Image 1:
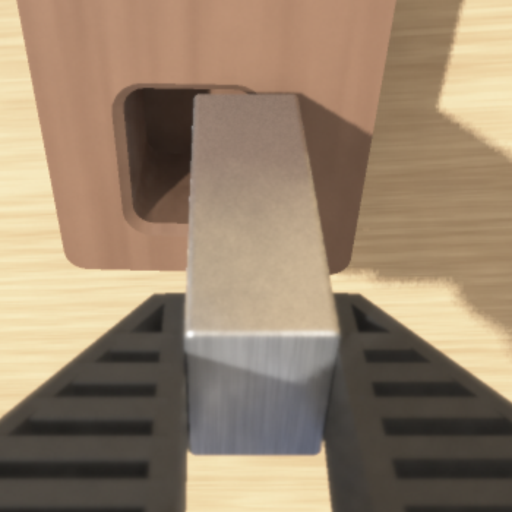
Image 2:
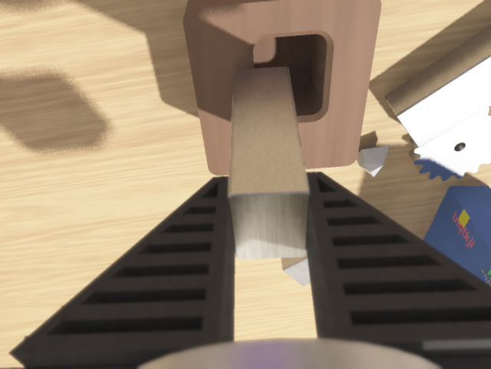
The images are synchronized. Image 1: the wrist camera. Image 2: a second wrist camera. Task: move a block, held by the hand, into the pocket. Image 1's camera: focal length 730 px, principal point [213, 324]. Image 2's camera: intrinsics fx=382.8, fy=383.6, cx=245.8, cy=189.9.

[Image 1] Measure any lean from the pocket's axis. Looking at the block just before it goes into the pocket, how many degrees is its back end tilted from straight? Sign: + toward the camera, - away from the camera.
+2°

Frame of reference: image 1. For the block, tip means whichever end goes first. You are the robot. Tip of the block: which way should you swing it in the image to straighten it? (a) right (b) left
a

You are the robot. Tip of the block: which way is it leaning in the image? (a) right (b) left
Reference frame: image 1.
b

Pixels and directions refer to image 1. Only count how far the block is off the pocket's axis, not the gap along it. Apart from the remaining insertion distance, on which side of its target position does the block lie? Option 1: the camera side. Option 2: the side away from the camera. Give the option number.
1

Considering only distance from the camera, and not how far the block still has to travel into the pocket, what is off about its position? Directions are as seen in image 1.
It is too close to the camera

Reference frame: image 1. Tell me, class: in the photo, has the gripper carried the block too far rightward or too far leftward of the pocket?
It has carried it too far rightward.

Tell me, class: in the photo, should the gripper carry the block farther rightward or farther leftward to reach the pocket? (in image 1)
It should carry it farther leftward.
